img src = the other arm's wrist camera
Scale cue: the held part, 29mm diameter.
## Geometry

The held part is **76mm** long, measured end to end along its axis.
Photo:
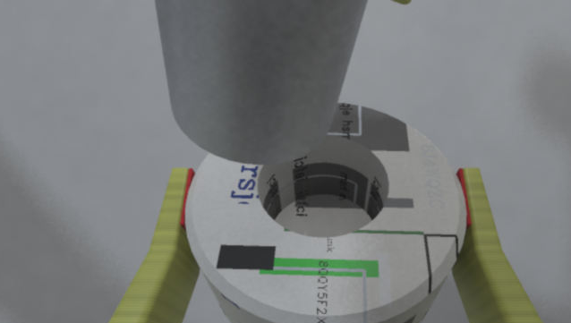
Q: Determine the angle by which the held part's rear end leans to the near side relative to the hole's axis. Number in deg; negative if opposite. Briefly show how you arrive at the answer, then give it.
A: If it were straight, the held part would be seen about 50° from end-on
It's seen about 46° from end-on
Its rear end leans 50 - 46 = 4° to the near side, so its tip points to the far side
So: 4

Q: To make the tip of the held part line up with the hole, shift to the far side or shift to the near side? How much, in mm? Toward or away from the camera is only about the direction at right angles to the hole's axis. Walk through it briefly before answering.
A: Tip at (254, 110), hole at (323, 181)
Gap along the axis ≈ 22.9 mm
Pushed straight in, it lands at (267, 187)
Its miss has a component of 0.9 px to the near side
Scale that way ≈ 3.33 px/mm
Offset = 0.9 / 3.33 = 0.3 mm
So: far side, 0.3 mm

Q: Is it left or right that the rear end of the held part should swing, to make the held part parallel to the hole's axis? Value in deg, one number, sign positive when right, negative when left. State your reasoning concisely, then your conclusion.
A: Tip at (254, 110)
10 mm back along its center line: (257, 66)
If it were straight, that would be at (246, 63)
The difference has a component of 11.3 px right
At about 6.06 px/mm, that's 11.3 / 6.06 = 1.9 mm
Its rear end leans asin(1.9 / 10) = 11° that way, so its tip points left
So: -11

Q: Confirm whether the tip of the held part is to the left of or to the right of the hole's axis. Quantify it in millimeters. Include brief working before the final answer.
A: Tip at (254, 110), hole at (323, 181)
Gap along the axis ≈ 22.9 mm
Pushed straight in, it lands at (267, 187)
Its miss has a component of 55.7 px left
Scale that way ≈ 4.29 px/mm
Offset = 55.7 / 4.29 = 13.0 mm
So: left, 13.0 mm
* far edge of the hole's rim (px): (316, 135)
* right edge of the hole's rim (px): (387, 176)
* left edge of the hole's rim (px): (257, 187)
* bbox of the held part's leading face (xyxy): [184, 65, 319, 162]
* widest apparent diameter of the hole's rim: 132 px
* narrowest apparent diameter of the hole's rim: 102 px
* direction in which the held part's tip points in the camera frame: [-0.20, 0.53, 0.83]
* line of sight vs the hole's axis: 39°
